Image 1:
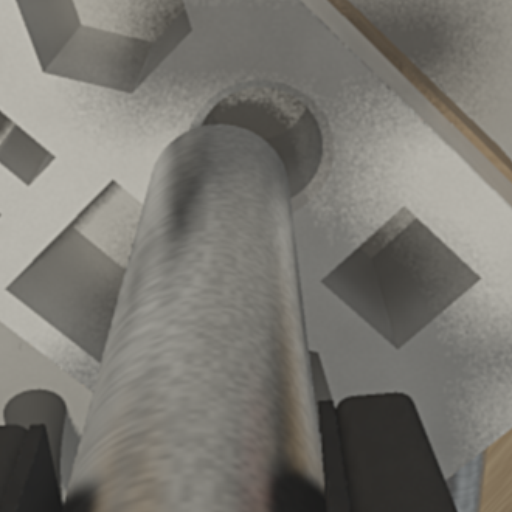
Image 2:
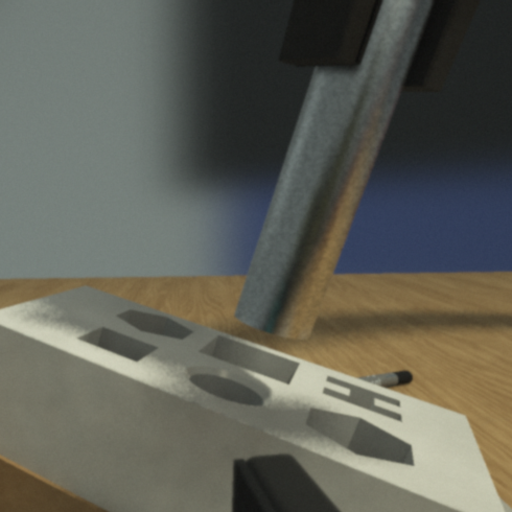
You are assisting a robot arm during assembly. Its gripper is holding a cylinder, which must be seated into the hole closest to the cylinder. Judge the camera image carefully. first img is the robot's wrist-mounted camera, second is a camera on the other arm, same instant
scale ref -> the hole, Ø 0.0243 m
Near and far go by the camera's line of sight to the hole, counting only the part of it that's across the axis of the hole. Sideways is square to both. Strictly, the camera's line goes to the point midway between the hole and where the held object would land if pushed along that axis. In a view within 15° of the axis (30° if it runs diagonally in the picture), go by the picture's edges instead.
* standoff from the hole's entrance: 22.5 mm
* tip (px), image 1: [219, 190]
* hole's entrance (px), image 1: [260, 151]
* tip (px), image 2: [271, 325]
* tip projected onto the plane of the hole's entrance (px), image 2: [248, 388]
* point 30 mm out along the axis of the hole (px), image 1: [263, 216]
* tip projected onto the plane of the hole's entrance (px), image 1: [222, 144]

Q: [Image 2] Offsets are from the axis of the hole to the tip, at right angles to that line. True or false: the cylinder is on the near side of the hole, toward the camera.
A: False

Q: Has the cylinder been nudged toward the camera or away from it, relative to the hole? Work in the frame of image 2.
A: Away from it
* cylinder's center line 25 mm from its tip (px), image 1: [214, 258]
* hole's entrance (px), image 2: [227, 384]
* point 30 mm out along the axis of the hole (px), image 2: [257, 298]
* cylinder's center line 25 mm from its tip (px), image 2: [297, 248]
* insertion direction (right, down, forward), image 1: [-0.01, -0.35, 0.94]

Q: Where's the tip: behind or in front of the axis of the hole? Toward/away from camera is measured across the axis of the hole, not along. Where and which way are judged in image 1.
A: in front
